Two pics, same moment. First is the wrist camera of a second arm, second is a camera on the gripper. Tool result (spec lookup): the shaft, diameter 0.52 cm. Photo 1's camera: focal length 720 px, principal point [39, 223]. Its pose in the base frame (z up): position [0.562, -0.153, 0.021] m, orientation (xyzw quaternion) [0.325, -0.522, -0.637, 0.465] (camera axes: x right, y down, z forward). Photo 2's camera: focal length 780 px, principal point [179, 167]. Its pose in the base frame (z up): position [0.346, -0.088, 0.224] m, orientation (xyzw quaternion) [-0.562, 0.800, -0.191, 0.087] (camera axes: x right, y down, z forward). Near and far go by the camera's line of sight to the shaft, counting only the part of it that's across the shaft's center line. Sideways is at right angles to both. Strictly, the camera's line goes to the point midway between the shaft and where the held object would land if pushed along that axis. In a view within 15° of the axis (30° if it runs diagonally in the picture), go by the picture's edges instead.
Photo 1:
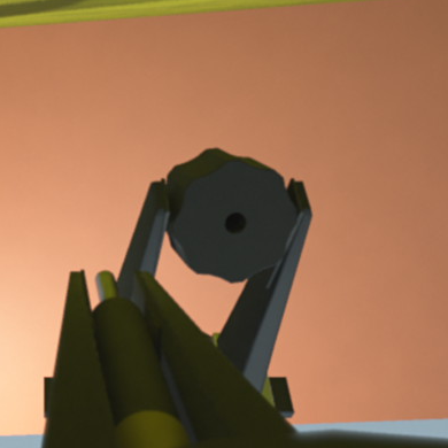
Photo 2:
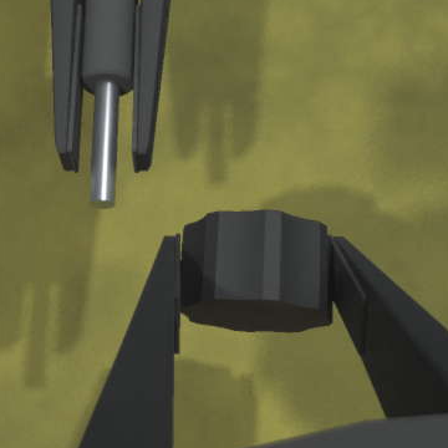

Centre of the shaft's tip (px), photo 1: [104, 280]
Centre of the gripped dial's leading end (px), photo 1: [235, 223]
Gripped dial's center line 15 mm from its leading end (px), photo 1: [216, 208]
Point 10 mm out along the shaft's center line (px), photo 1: [101, 267]
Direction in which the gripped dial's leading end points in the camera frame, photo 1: [0.07, 0.26, -0.96]
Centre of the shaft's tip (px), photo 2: [101, 204]
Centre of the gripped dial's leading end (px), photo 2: [257, 234]
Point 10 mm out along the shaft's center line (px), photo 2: [99, 253]
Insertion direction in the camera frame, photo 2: [0.00, -0.92, 0.39]
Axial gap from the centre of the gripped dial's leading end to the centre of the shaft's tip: 1.2 mm
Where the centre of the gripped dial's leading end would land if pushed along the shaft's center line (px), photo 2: [257, 228]
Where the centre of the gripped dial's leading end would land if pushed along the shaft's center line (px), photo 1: [236, 224]

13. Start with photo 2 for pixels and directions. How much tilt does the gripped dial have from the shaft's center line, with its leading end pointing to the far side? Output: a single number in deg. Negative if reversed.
-0.2

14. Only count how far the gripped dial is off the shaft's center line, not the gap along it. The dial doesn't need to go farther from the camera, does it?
No, it doesn't.

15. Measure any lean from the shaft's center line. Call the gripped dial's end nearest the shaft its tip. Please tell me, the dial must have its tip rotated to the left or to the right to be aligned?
To the left.
